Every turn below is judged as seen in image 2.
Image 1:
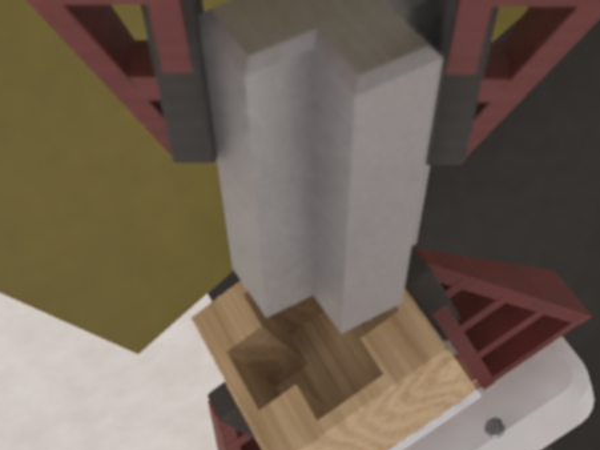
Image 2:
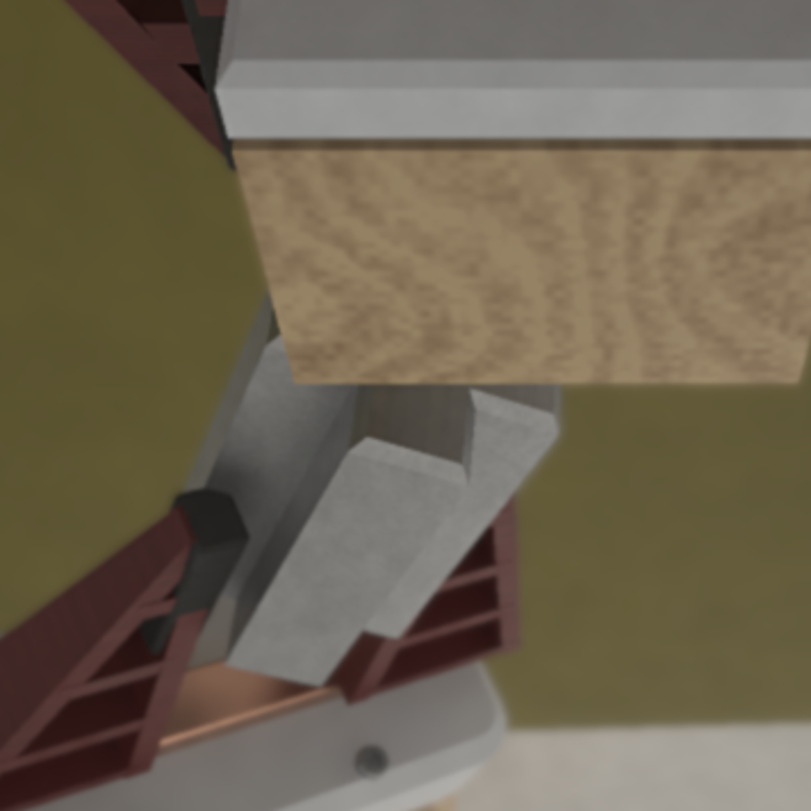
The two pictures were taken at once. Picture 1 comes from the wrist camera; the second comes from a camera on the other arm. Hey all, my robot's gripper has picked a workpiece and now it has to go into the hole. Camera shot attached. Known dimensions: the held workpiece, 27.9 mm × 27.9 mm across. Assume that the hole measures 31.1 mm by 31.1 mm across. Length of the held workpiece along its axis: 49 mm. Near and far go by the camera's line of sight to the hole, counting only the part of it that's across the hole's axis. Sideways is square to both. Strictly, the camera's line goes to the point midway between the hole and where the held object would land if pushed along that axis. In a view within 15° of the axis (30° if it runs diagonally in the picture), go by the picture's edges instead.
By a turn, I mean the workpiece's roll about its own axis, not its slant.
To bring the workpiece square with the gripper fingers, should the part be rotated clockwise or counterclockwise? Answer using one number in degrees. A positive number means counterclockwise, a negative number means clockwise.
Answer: +31
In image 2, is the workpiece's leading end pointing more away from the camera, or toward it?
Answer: toward
